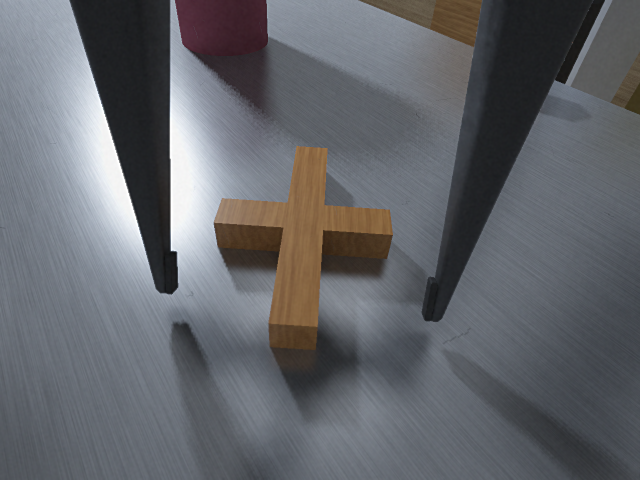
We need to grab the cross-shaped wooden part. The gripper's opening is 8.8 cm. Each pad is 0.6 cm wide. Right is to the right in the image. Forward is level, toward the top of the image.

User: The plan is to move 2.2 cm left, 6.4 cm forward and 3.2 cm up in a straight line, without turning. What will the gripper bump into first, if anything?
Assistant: Nothing
